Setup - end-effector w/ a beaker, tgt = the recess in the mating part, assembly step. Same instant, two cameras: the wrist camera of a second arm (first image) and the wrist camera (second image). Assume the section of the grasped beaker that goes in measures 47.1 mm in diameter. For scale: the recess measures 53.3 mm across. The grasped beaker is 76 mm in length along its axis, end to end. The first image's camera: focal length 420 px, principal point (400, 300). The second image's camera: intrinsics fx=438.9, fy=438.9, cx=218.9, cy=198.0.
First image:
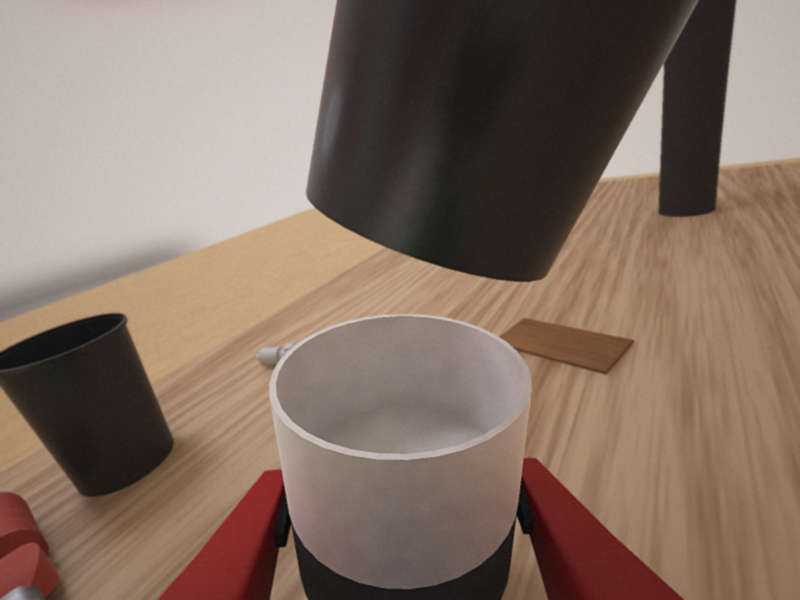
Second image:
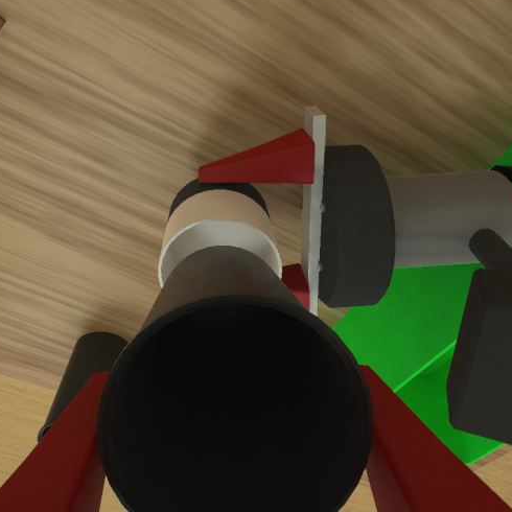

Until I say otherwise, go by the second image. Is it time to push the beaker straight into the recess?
Not yet. Tilt the beaker's rear end 19 degrees away from the viewer, pivoting on its leading end. Move the beaker 6 mm away from the viewer. Then guide it straight in.
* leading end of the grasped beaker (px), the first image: (428, 225)
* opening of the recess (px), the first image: (400, 366)
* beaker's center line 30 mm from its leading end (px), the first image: (488, 52)
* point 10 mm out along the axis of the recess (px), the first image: (399, 326)
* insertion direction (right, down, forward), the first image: [0.02, 0.92, 0.39]
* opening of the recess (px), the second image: (220, 273)
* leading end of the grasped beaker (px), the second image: (222, 306)
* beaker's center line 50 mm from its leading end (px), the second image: (229, 369)
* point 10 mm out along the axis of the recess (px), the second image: (220, 286)
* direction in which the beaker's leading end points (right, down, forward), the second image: [-0.03, -0.09, 1.00]
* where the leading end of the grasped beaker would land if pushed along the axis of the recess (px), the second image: (221, 261)
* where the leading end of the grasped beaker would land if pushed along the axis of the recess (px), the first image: (428, 367)
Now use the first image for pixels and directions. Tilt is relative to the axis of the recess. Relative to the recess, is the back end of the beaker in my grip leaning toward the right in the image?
Yes
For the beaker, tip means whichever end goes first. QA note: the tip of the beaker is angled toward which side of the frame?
Left
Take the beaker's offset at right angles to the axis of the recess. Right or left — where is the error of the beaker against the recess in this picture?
Right
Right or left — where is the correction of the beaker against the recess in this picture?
Left
